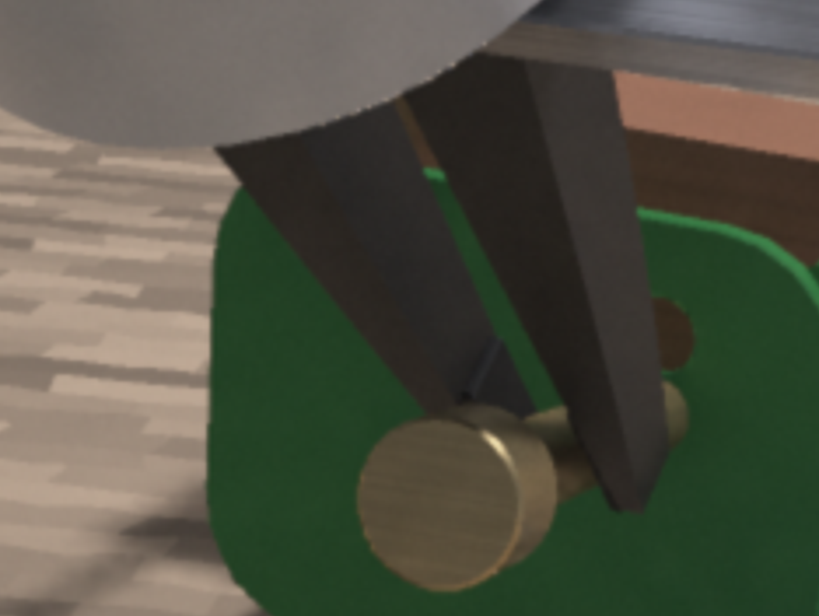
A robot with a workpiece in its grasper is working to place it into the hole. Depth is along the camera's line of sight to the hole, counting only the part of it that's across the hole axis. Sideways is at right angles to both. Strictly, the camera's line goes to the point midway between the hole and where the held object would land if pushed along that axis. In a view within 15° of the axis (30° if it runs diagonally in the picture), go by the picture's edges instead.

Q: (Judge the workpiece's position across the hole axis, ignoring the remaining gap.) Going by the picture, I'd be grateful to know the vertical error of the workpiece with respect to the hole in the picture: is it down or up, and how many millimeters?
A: Down, 9.2 mm
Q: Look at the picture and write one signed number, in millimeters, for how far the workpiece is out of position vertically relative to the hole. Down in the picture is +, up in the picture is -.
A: +9.2 mm
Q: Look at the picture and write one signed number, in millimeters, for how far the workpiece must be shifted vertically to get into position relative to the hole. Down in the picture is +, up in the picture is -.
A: -9.2 mm
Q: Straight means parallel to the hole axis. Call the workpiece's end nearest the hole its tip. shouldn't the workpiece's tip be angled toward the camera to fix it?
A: yes
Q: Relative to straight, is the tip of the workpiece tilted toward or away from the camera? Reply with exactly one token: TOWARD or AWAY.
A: AWAY
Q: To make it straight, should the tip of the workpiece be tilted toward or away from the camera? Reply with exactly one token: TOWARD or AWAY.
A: TOWARD
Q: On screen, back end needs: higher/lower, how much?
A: Lower, 3°
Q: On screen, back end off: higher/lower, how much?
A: Higher, 3°
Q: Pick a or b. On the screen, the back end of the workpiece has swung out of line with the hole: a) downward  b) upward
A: b
